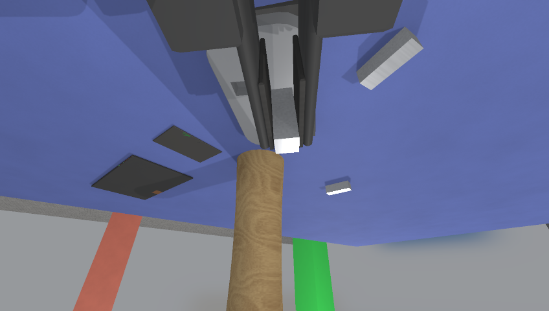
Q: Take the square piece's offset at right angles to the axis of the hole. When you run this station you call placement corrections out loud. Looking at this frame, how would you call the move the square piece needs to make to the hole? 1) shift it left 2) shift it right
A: 1
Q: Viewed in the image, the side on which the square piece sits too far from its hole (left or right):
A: Right
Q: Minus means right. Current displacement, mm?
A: -18.1 mm
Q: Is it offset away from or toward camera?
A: Toward
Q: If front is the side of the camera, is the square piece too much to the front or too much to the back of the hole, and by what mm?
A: Too much to the front, 13.0 mm.
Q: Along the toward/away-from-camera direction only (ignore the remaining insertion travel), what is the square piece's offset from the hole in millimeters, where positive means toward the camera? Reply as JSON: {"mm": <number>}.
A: {"mm": 13.0}
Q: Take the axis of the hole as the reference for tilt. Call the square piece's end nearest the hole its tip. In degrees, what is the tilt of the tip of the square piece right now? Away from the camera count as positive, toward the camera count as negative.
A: +5.3°
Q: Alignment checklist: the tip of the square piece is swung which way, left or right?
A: left
